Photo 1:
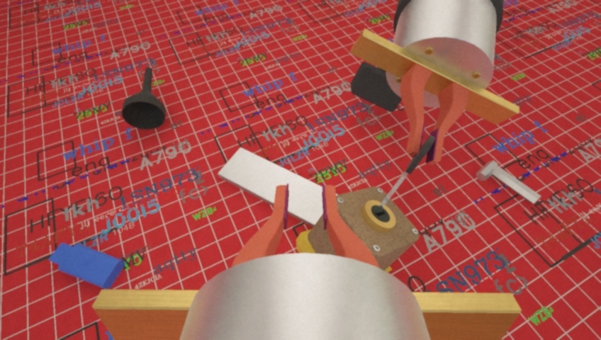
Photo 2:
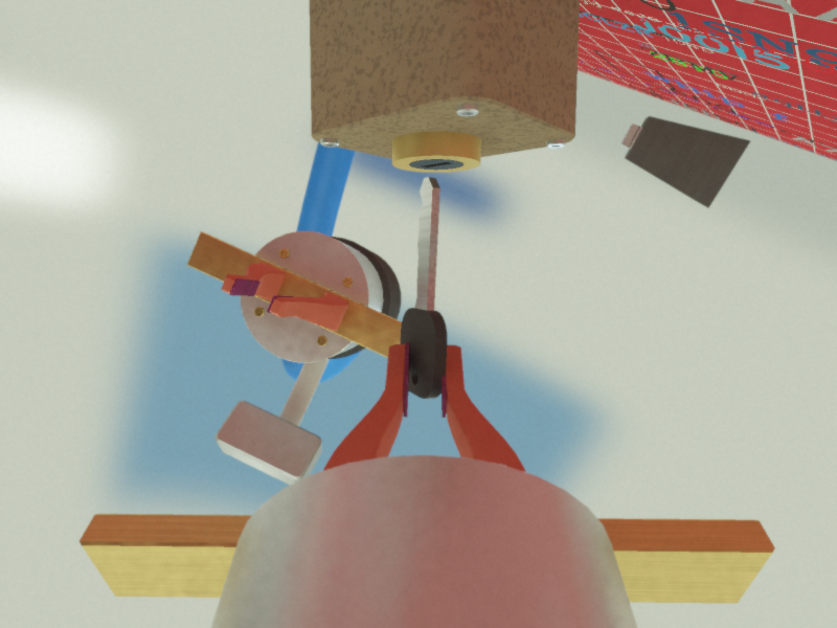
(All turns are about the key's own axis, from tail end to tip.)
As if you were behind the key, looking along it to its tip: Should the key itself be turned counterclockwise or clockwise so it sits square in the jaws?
Counterclockwise
